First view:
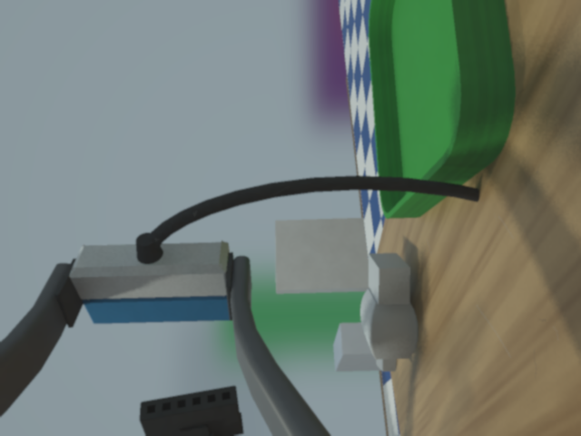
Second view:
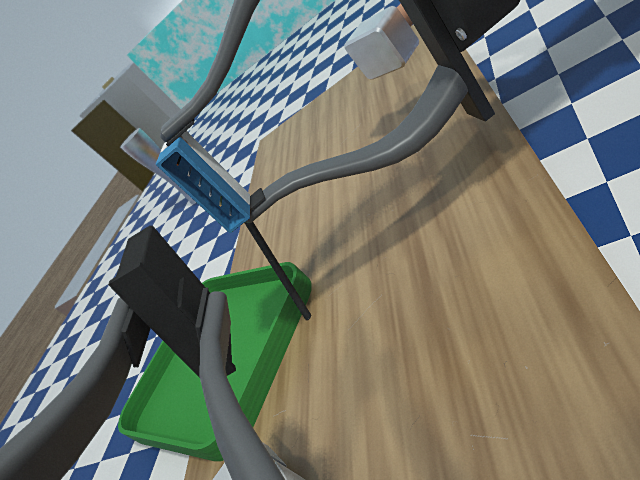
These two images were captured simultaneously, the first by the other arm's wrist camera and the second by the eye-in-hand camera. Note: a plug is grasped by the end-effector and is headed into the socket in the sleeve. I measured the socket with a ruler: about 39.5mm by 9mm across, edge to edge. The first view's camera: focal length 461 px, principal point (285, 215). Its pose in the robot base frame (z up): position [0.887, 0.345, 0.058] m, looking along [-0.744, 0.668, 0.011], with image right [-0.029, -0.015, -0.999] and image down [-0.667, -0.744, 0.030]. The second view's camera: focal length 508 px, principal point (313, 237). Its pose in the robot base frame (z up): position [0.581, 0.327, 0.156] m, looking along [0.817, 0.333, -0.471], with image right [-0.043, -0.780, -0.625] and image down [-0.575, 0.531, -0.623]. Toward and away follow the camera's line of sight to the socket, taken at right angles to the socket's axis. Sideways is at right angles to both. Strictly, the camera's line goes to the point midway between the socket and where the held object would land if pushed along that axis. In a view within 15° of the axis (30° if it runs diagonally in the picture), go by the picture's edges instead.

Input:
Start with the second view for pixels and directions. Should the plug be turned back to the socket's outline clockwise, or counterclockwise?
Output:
counterclockwise
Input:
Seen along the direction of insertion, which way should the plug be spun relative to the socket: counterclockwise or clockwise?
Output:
It should be spun counterclockwise.
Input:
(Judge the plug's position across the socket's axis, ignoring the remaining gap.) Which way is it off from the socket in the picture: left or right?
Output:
Left
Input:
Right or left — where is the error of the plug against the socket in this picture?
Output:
Left
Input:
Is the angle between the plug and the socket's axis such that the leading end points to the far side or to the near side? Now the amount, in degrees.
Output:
far side, 4°
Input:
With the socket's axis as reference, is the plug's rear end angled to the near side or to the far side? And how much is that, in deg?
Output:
near side, 4°
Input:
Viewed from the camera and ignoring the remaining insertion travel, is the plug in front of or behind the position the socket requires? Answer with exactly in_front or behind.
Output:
in_front
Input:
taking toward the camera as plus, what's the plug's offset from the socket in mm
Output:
+1.7 mm
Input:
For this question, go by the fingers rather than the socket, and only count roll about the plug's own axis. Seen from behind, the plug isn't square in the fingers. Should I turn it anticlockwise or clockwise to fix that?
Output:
clockwise
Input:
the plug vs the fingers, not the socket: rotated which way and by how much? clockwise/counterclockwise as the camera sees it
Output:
counterclockwise, 27°
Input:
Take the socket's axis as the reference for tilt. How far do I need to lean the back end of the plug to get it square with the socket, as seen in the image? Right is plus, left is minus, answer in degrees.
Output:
-3°
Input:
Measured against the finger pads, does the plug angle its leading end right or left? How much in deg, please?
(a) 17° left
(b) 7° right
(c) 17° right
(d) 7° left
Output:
d
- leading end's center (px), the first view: (189, 402)
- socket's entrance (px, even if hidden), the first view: (166, 306)
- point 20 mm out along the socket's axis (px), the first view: (177, 342)
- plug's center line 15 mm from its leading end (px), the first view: (193, 421)
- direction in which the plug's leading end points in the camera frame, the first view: [-0.01, -0.79, -0.61]
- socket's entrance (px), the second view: (204, 192)
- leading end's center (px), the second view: (181, 280)
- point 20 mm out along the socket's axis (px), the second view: (200, 215)
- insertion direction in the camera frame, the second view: [-0.11, -0.51, 0.85]
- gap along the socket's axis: 64.0 mm
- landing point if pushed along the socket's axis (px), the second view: (200, 187)
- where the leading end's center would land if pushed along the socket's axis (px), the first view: (157, 307)
